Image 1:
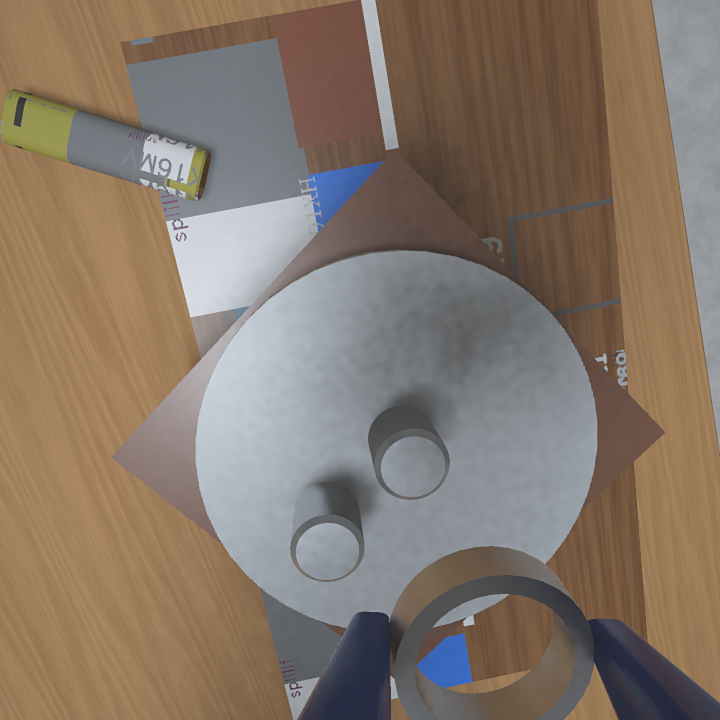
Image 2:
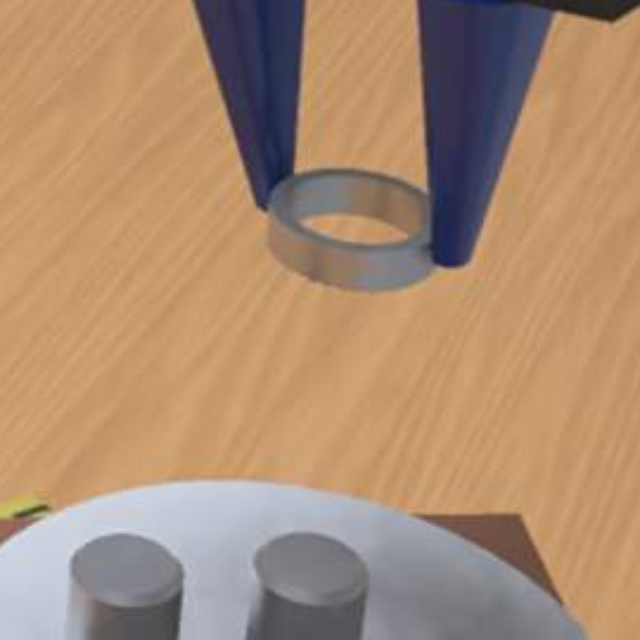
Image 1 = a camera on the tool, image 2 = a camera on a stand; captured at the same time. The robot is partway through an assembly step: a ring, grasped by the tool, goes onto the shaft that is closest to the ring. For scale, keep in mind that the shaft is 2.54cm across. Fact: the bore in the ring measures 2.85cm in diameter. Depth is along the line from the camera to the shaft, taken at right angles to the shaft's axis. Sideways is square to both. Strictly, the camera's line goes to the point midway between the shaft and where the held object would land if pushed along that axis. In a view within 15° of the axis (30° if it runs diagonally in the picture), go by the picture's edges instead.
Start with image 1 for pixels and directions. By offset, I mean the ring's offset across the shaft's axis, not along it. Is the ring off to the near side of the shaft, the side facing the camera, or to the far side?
near
